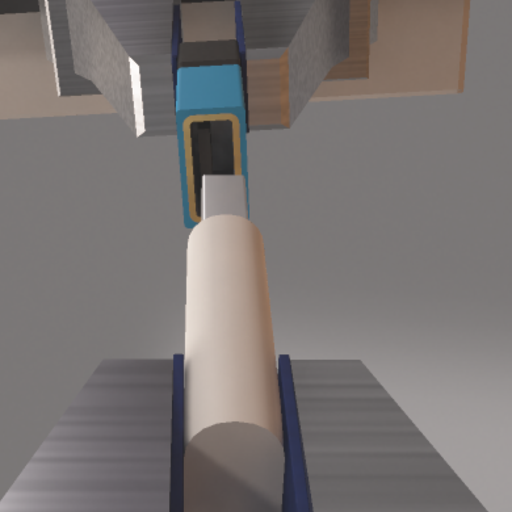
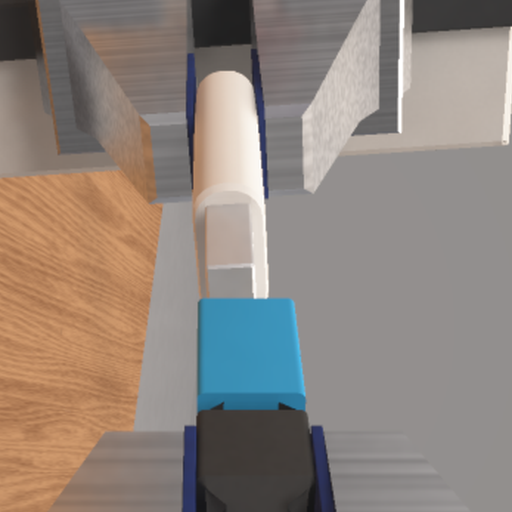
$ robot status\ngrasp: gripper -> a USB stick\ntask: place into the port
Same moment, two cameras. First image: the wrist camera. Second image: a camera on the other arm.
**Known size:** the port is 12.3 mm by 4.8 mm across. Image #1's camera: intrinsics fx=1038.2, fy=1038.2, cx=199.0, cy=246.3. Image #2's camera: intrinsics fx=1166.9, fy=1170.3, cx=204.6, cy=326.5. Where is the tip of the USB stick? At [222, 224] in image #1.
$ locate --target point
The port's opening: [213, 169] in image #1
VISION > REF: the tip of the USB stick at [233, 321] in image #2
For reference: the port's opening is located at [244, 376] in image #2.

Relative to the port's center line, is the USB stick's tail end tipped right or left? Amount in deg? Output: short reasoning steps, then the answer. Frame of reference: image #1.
Tip at [222, 224]
30 mm back along its center line: [228, 398]
If it were straight, that would be at [230, 403]
The difference has a component of 1.3 px left
At about 12.16 px/mm, that's 1.3 / 12.16 = 0.1 mm
Its tail end leans asin(0.1 / 30) = 0° that way
Final answer: 0 deg
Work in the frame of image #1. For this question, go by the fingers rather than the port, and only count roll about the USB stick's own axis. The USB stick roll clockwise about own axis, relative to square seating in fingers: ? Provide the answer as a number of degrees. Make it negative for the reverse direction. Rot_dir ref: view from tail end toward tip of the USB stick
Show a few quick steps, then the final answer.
Across its tip, its midline runs from [201, 224] to [243, 224]
Square in the fingers, that would run from [201, 224] to [243, 224]
So it's rolled about 0°
Final answer: 0
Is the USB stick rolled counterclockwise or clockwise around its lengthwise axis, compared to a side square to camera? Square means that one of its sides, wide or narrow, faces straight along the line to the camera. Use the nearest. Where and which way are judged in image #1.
clockwise
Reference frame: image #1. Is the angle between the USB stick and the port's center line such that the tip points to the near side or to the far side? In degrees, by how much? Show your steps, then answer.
Tip at [222, 224]
30 mm back along its center line: [228, 398]
If it were straight, that would be at [230, 403]
The difference has a component of 4.9 px to the near side
At about 9.52 px/mm, that's 4.9 / 9.52 = 0.5 mm
Its tail end leans asin(0.5 / 30) = 1° that way, so its tip points to the far side
Final answer: 1 deg to the far side
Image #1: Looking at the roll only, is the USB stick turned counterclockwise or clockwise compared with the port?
clockwise
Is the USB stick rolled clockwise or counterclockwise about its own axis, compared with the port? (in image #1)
clockwise
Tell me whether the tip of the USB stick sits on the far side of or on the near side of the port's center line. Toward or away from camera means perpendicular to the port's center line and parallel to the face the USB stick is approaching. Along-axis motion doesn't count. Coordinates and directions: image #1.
far side
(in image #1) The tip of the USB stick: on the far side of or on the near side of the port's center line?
far side
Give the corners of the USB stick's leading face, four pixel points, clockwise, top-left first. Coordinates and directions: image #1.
[201, 173], [245, 174], [241, 272], [200, 272]
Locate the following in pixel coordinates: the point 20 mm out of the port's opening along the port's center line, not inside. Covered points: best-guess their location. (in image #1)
[216, 259]
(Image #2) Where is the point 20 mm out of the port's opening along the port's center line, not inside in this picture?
[238, 258]
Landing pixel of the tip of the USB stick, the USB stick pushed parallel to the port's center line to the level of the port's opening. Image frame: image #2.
[235, 389]
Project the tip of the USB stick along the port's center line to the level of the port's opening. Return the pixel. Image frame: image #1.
[220, 179]
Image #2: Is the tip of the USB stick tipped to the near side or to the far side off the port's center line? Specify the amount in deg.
1 deg to the far side
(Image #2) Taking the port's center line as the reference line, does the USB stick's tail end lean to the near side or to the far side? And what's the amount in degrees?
1 deg to the near side
